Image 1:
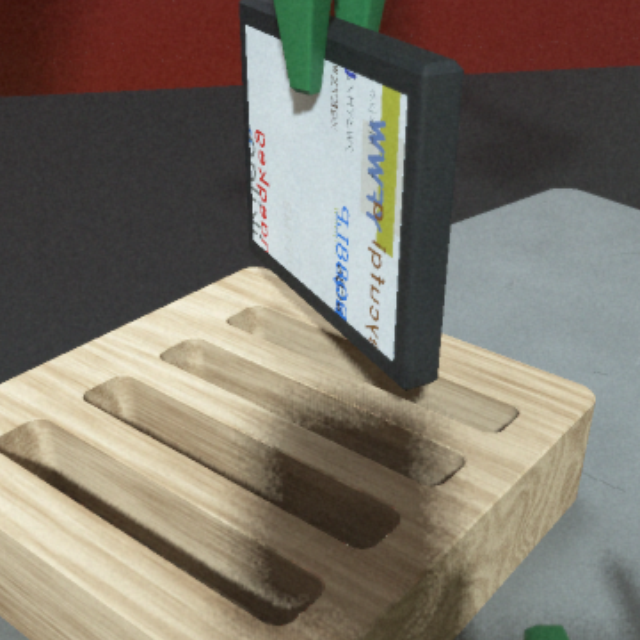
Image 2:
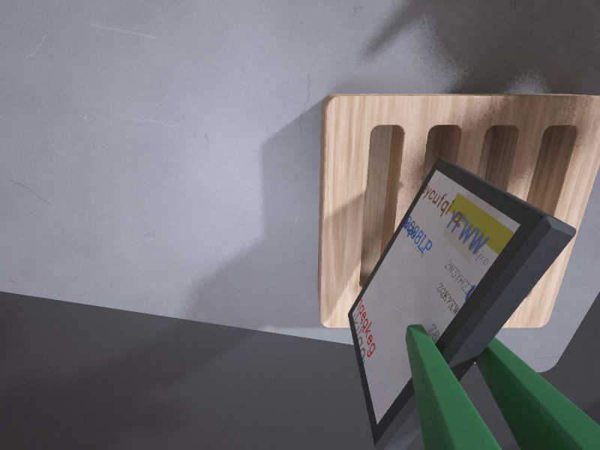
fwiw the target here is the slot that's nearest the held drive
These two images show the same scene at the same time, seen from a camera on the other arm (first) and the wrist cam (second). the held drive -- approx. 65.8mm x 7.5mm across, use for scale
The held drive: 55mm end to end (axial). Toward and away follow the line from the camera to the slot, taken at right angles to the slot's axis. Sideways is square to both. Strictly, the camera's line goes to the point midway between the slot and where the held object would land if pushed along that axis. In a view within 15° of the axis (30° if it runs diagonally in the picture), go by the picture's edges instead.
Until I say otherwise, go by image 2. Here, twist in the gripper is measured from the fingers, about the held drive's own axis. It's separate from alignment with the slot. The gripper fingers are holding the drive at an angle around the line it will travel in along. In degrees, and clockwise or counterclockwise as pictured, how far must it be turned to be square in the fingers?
23 degrees, counterclockwise
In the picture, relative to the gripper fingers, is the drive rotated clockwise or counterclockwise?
It's rotated clockwise.
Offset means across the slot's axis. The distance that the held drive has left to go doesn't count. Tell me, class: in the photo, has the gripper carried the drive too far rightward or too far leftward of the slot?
It has carried it too far rightward.
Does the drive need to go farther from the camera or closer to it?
Closer to the camera, by 6 mm.
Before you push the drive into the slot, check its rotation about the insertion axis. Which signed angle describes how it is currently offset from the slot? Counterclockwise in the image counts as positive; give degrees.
-23°
